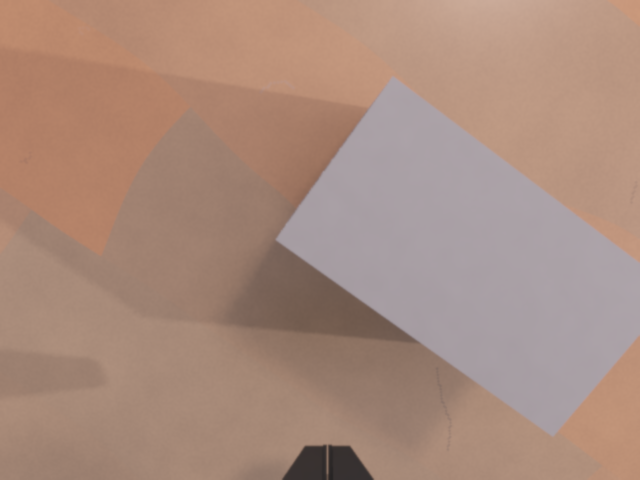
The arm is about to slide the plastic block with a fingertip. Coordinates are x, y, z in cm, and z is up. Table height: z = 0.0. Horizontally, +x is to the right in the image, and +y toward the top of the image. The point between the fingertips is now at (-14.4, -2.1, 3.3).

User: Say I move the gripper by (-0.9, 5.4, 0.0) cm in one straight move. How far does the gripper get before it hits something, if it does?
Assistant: About 3.8 cm

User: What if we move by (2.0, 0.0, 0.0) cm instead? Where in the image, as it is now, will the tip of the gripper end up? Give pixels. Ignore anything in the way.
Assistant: (417, 456)
